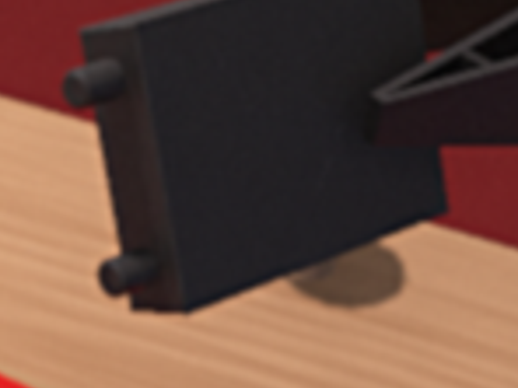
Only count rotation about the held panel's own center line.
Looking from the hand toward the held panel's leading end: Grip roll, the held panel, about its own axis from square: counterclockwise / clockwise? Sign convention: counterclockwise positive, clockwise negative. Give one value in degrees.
-30
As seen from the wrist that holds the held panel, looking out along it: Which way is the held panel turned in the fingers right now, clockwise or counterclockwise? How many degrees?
Clockwise, 30 deg
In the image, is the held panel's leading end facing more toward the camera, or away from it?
Toward
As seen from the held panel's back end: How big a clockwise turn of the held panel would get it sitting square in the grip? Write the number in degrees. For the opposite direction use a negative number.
-30
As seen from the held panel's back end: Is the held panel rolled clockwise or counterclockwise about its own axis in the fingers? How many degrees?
Clockwise, 30 deg
